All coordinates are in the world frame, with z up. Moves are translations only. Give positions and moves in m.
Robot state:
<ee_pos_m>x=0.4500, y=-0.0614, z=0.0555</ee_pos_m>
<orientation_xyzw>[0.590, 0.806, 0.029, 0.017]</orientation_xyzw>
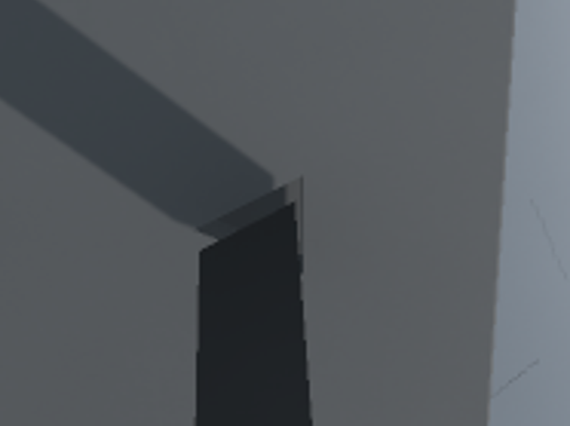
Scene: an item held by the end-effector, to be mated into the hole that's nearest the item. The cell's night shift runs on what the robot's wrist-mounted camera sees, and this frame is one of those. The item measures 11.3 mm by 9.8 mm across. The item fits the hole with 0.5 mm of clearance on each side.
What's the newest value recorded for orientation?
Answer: [0.590, 0.806, 0.029, 0.017]
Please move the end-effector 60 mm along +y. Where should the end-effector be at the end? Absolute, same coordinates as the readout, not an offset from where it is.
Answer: x=0.4500, y=-0.0014, z=0.0555
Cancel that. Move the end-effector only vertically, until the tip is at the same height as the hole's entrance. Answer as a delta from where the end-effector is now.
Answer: x=0.0000, y=0.0000, z=-0.0016
